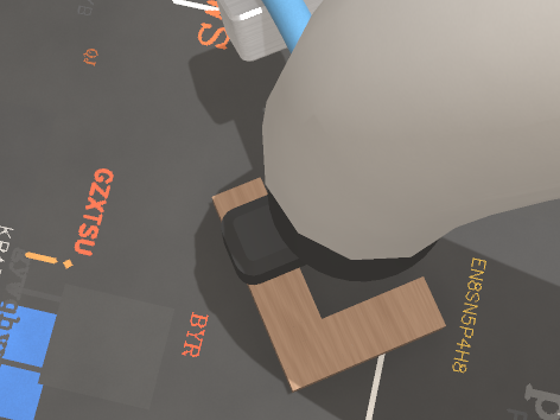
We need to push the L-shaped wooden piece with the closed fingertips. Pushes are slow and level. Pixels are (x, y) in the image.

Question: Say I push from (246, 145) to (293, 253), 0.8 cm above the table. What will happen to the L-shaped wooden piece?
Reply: It slides along with almost no turn.

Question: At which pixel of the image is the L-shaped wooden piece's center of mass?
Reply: (312, 297)

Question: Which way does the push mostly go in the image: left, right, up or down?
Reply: down
